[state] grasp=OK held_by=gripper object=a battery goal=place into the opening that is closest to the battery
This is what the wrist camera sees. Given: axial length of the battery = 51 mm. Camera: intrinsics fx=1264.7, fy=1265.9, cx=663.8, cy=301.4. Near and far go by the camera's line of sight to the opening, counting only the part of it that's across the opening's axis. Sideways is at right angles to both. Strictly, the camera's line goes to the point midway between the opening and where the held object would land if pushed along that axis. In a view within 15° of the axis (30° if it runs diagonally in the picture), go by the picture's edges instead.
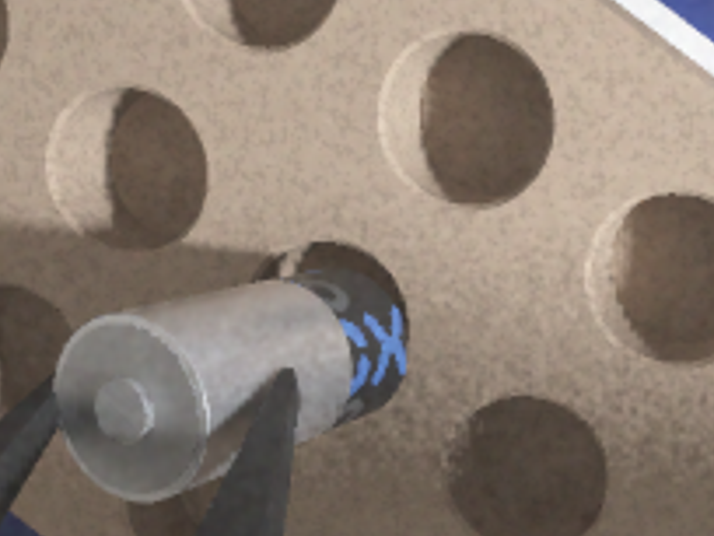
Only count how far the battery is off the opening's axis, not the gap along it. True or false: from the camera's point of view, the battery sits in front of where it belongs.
True
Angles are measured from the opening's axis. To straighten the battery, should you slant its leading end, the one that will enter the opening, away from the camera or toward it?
away
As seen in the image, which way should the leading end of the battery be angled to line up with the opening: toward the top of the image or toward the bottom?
top
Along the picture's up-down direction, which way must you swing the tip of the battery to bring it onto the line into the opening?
Upward
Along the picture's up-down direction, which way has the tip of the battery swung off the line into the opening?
Downward
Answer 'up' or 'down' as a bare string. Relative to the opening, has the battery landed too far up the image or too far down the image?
down
